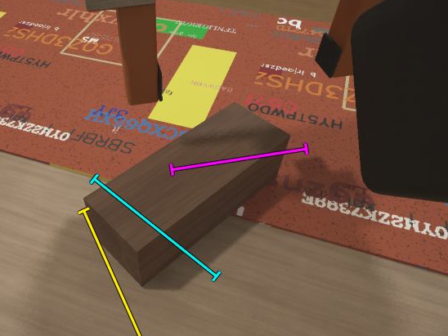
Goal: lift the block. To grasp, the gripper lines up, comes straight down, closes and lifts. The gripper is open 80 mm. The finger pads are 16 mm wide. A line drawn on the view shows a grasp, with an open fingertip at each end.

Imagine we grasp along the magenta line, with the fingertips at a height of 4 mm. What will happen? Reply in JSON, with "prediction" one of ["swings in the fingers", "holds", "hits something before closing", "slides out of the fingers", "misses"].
{"prediction": "hits something before closing"}
